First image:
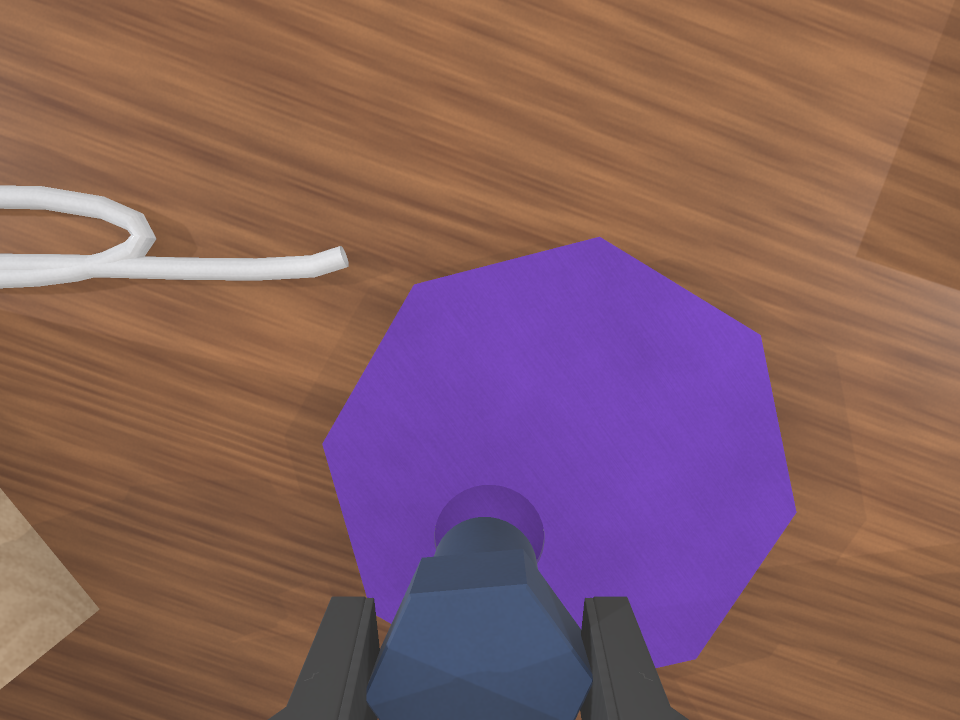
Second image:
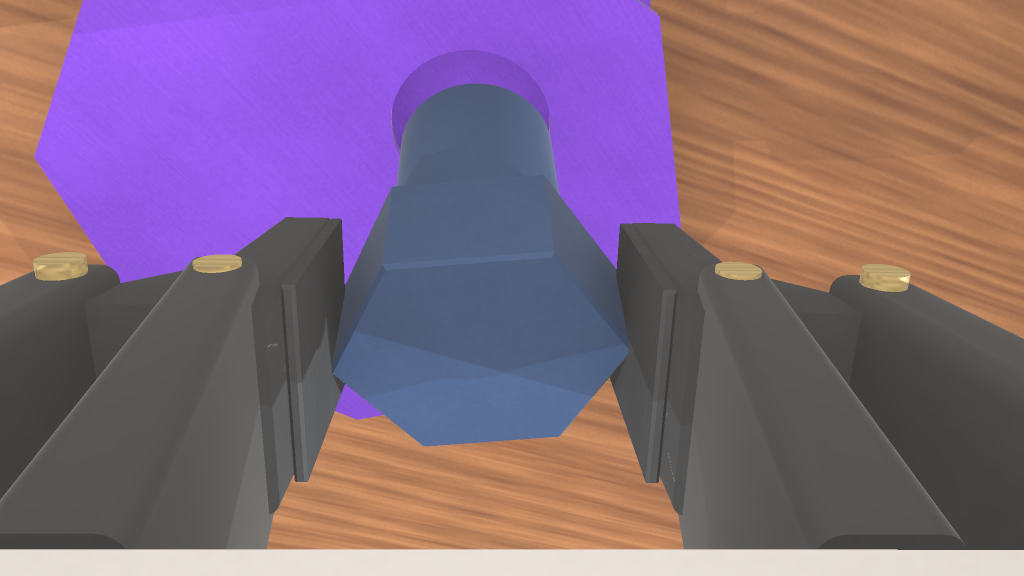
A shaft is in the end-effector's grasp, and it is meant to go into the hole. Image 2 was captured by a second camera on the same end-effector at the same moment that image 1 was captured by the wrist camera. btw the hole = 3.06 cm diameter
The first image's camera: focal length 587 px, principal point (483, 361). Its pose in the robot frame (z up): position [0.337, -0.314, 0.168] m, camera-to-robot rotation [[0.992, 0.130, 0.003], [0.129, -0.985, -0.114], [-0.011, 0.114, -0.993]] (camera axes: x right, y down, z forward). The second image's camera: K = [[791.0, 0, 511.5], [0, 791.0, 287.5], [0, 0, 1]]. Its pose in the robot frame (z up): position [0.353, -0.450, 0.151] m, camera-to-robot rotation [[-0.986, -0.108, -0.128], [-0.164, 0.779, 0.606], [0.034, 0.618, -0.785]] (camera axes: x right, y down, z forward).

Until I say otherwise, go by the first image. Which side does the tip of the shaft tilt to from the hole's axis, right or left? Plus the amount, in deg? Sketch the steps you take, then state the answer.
Tip at (484, 568)
50 mm back along its center line: (478, 687)
If it were straight, that would be at (482, 704)
The difference has a component of 4.1 px left
At about 5.9 px/mm, that's 4.1 / 5.9 = 0.7 mm
Its tail end leans asin(0.7 / 50) = 1° that way, so its tip points right
=> Right, 1 degree
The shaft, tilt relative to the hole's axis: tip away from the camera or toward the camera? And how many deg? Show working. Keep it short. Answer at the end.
If it were straight, the shaft would be seen about 26° from end-on
It's seen about 22° from end-on
Its tail end leans 26 - 22 = 4° toward the camera, so its tip points away from the camera
=> Away, 4 degrees
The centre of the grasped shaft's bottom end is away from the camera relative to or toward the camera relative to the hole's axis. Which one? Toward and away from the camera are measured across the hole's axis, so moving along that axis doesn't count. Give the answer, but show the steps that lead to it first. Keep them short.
The first image: tip at (484, 568), hole at (489, 538)
The second image: tip at (476, 152), hole at (470, 127)
Let g be the gap along the axis, d the offset away from the first image's camera, and s the offset to the right in the first image
s ≈ -1.1 mm
In the first image it looks 7.3 mm out along the axis: 0.39 g + 0.92 d + 0.01 s = 7.3
In the second image it looks 4.3 mm out along the axis: 0.45 g - 0.89 d = 4.3
Solving: g = 13.7 mm, d = 2.1 mm
=> Away
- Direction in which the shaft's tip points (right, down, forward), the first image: [0.02, -0.05, 1.00]
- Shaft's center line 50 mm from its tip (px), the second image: (481, 359)
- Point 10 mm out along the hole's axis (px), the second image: (470, 152)
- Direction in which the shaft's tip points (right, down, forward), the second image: [-0.05, -0.66, 0.75]
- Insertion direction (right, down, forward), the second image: [-0.03, -0.62, 0.79]
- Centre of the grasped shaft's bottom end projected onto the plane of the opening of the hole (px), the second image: (476, 117)
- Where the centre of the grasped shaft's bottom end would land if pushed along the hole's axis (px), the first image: (485, 545)
